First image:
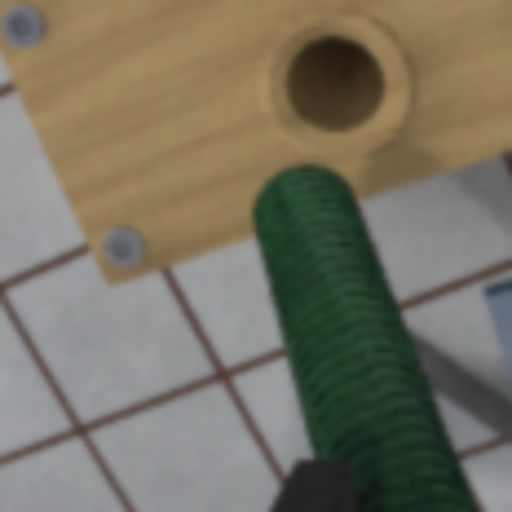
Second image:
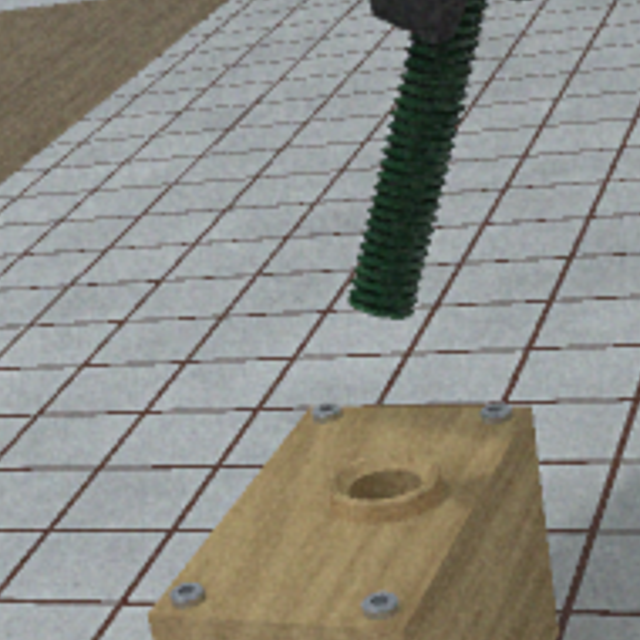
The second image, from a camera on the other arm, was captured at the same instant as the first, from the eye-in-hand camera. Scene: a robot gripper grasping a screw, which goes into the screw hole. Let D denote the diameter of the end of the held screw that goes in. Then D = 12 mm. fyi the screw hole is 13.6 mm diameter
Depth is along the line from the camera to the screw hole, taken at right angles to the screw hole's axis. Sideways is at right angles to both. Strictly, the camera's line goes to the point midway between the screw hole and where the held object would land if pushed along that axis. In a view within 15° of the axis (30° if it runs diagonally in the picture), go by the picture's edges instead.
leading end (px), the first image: (303, 207)
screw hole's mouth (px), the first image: (333, 88)
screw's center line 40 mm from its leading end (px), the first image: (384, 456)
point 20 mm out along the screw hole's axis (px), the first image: (312, 131)
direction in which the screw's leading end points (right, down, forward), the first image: [-0.27, -0.57, 0.78]
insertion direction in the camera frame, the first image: [0.02, -0.38, 0.92]
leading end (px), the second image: (379, 308)
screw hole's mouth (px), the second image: (383, 477)
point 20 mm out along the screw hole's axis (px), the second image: (367, 377)
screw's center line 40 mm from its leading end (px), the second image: (435, 77)
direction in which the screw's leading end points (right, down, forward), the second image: [-0.18, 0.90, 0.39]
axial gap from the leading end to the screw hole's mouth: 33.4 mm
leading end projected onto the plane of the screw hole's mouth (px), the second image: (406, 480)
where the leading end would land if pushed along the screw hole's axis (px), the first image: (339, 122)
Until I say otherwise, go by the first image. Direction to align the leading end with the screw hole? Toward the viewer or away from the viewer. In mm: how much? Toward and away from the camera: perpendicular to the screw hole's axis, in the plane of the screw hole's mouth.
toward, 4.0 mm
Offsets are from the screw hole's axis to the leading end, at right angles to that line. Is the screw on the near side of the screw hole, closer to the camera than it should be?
No
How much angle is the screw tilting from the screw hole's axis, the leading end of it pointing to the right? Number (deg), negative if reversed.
-21.3
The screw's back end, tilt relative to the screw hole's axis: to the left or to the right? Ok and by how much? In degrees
right, 21.3 deg
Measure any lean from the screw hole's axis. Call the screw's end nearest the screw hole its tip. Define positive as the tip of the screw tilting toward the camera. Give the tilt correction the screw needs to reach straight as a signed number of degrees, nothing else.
-4.9
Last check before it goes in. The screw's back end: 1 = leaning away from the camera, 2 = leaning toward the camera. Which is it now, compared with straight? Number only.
1
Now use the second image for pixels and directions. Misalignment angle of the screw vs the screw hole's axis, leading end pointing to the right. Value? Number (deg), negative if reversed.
-21.5
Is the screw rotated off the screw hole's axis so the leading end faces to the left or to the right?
left
